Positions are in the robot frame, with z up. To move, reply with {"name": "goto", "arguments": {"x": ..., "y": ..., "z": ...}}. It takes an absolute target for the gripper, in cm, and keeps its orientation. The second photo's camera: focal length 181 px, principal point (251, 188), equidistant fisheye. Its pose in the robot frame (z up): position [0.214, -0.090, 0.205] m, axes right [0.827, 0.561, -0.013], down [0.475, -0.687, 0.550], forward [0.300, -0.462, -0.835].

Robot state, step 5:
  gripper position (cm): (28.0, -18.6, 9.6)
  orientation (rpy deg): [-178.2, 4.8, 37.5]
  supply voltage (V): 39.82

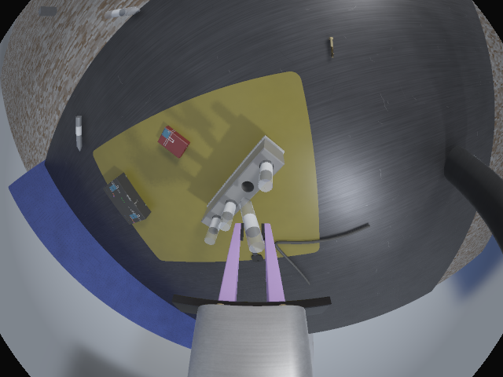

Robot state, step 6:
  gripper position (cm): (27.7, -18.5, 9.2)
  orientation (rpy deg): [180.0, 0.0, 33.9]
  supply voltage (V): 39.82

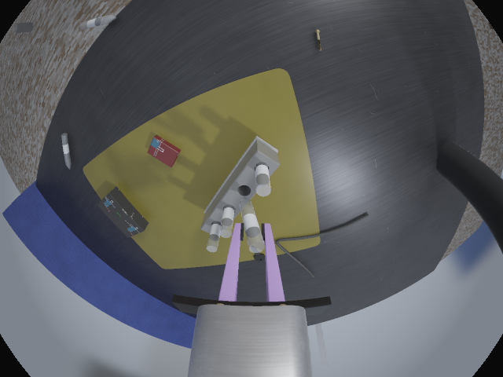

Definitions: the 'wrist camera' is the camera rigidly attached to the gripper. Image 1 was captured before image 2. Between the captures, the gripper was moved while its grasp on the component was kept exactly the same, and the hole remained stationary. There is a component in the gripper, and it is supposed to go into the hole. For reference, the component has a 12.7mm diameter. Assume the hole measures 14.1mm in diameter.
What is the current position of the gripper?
(27.7, -18.5, 9.2)

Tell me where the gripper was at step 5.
(28.0, -18.6, 9.6)
